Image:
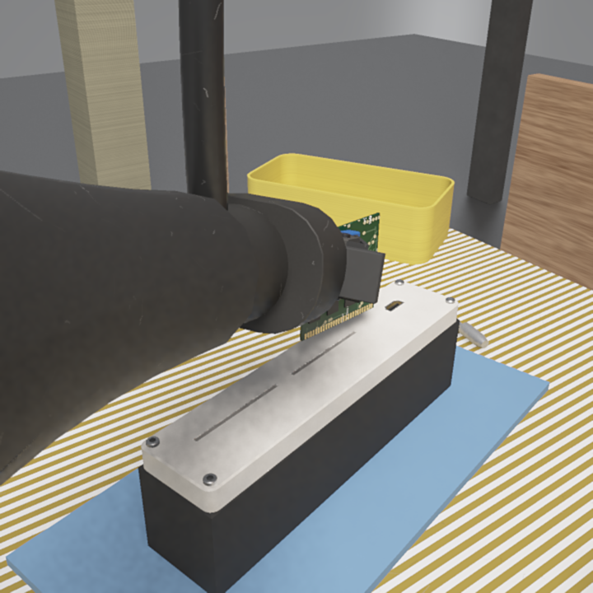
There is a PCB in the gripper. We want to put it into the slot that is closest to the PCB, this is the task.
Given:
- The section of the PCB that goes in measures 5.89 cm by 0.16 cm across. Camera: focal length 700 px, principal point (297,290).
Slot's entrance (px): (325,351)
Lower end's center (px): (338,323)
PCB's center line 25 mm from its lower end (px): (339,285)
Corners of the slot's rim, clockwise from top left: (291,373), (353,331), (355,332), (294,374)
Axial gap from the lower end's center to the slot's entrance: 13 mm
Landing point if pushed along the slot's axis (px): (337,342)
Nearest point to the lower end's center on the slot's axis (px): (325,332)

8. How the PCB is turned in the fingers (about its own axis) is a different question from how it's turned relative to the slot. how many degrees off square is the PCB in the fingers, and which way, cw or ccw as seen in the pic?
25° cw

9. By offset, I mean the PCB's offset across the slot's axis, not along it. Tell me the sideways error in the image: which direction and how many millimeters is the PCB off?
Right, 7 mm

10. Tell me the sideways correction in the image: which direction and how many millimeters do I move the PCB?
Left, 7 mm

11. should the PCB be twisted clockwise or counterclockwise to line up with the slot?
counterclockwise

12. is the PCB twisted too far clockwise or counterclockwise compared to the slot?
clockwise

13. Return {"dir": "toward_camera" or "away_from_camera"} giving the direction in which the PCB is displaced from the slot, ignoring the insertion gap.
{"dir": "away_from_camera"}

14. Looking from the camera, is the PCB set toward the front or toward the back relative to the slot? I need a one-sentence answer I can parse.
It is set toward the back.

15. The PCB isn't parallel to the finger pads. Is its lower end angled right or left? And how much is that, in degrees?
0 degrees

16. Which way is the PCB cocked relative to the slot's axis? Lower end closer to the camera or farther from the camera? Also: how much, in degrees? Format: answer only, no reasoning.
0 degrees
